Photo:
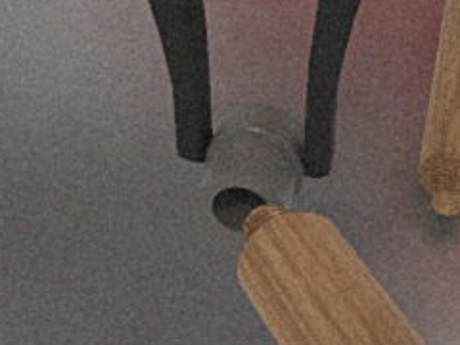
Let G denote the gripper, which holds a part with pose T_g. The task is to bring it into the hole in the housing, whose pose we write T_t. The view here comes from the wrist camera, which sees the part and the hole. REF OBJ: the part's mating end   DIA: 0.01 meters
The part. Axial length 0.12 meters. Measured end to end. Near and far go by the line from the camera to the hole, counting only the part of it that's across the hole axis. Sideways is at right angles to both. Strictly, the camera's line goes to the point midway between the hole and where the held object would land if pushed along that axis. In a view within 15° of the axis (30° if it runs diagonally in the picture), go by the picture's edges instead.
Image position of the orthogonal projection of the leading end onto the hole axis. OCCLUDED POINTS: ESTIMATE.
(236, 225)

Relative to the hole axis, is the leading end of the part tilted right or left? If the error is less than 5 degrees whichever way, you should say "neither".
Left

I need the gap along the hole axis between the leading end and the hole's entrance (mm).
4.7 mm

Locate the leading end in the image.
(266, 224)

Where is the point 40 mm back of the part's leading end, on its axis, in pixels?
(351, 344)

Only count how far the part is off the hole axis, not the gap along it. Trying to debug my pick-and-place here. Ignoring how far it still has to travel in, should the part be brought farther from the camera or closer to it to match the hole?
Farther

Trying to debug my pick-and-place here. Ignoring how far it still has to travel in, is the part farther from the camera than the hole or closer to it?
Closer

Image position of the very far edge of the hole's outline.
(234, 231)

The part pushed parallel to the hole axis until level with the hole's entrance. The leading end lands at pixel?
(271, 210)

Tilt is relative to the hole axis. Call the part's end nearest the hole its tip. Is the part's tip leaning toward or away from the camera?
It's leaning away from the camera.

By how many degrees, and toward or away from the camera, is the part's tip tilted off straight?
15 degrees, away from the camera.

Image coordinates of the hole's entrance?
(241, 210)
